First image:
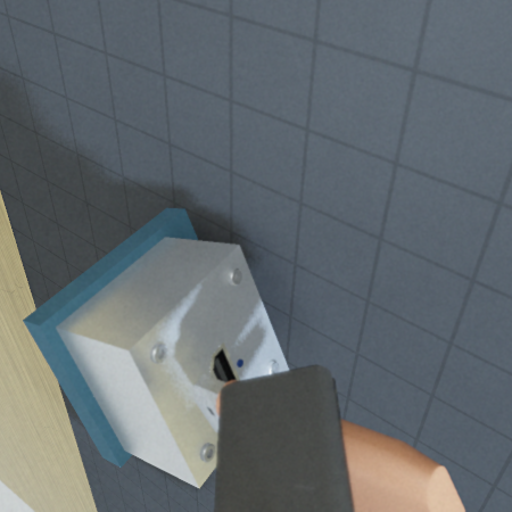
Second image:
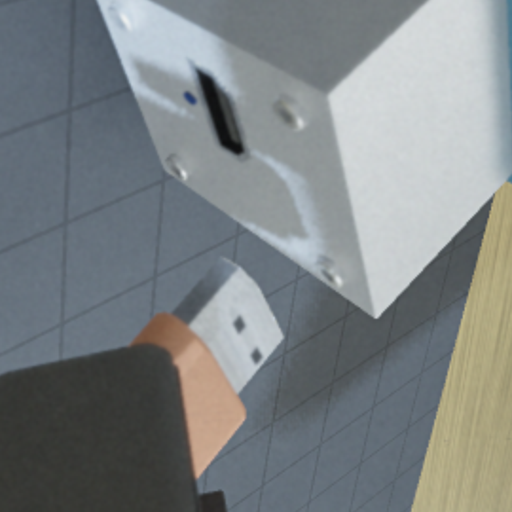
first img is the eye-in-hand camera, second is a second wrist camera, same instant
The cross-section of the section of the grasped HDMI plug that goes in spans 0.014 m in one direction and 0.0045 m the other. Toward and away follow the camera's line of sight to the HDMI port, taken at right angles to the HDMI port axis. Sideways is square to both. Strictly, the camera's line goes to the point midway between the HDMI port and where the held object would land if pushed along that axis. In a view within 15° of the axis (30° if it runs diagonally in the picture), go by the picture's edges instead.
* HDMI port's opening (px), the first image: [226, 378]
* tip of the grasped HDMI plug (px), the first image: [211, 406]
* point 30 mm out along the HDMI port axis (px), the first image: [332, 411]
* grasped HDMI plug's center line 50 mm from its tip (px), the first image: [441, 506]
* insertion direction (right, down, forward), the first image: [-0.75, 0.01, 0.66]
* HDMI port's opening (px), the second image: [222, 115]
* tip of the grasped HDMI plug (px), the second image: [256, 301]
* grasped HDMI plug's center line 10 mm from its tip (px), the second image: [199, 370]
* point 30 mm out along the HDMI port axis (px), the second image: [34, 285]
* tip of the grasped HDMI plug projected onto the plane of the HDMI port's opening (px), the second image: [330, 227]
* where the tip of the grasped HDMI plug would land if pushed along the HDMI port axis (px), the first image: [170, 391]

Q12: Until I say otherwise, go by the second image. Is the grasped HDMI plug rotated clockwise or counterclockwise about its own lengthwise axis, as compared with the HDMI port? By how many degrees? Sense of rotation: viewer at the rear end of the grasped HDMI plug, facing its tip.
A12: counterclockwise, 6°

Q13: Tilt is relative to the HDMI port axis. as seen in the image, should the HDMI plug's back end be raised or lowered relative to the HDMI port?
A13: it should be raised.

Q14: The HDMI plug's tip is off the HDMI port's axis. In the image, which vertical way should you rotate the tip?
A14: Down

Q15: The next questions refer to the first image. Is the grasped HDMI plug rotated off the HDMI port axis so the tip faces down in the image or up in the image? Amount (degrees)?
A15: up, 2°

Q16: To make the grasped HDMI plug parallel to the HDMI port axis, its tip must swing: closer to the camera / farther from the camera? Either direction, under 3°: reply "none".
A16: closer

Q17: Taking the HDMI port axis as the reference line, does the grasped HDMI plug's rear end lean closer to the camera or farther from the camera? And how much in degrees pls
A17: closer, 4°
